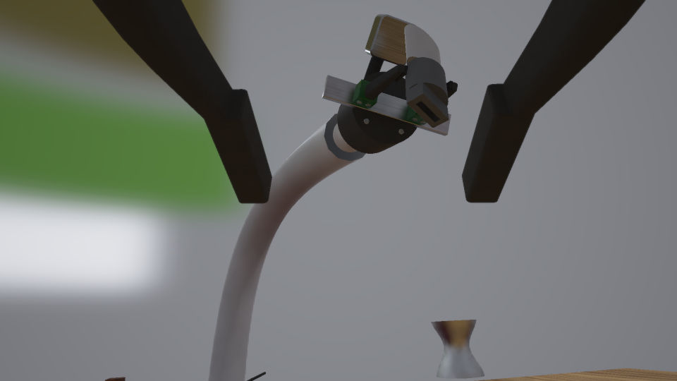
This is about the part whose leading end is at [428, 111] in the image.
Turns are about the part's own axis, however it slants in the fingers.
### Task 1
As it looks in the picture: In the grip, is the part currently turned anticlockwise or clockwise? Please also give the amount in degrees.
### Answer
27 deg clockwise
